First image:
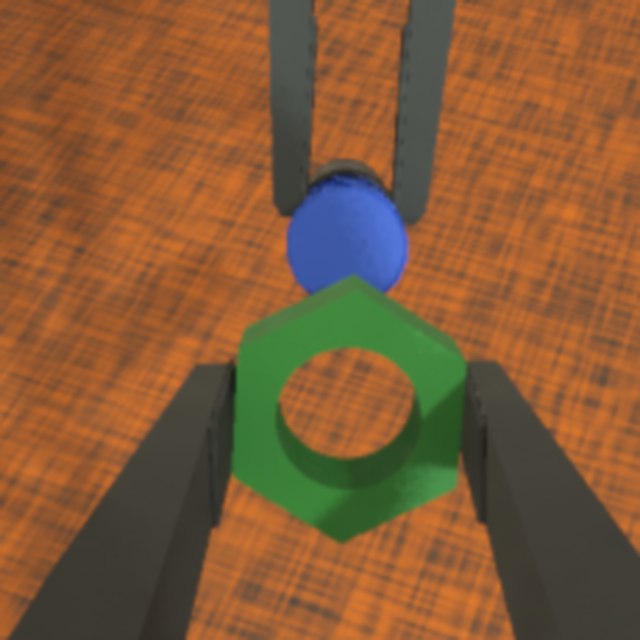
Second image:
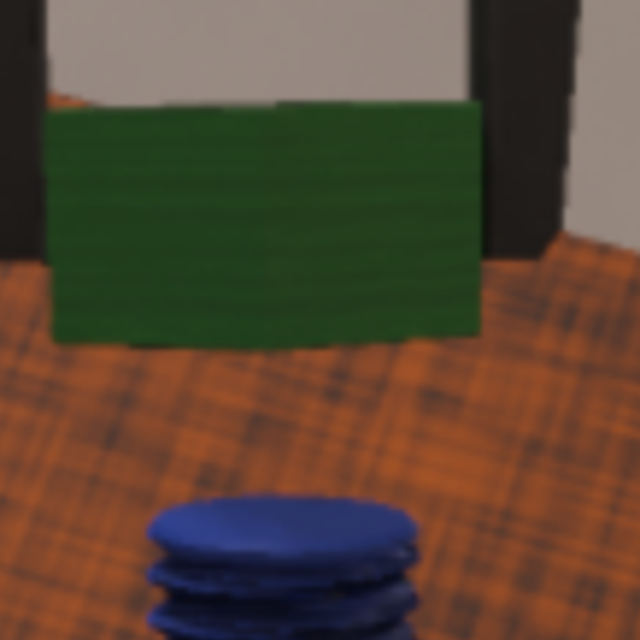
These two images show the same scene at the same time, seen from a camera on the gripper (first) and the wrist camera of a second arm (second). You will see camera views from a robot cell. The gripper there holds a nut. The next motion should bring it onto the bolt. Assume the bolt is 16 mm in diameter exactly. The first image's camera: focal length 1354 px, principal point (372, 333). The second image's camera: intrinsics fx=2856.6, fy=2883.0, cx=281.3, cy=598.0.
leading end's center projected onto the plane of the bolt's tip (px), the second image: (267, 465)
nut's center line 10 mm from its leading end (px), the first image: (348, 412)
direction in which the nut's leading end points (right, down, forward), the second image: [0.02, 0.98, 0.18]
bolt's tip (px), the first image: (346, 247)
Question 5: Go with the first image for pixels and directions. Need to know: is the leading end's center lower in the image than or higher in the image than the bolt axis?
lower
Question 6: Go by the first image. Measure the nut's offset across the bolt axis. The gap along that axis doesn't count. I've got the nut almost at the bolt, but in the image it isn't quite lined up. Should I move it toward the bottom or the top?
top
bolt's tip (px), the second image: (283, 518)
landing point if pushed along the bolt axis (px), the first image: (346, 380)
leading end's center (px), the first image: (346, 392)
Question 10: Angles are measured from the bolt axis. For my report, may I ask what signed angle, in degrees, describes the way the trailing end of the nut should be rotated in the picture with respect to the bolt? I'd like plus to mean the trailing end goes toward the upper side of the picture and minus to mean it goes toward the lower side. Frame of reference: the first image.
+2.0°
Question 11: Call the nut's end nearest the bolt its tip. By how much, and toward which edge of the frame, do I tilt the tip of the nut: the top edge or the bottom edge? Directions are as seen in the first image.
2.0° toward the bottom edge
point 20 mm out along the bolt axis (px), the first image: (347, 261)
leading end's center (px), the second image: (267, 330)
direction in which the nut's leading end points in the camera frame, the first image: [-0.04, -0.18, 0.98]
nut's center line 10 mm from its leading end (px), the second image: (264, 165)
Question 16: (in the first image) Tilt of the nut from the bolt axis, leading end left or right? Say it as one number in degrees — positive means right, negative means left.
-1.0
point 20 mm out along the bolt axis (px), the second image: (283, 159)
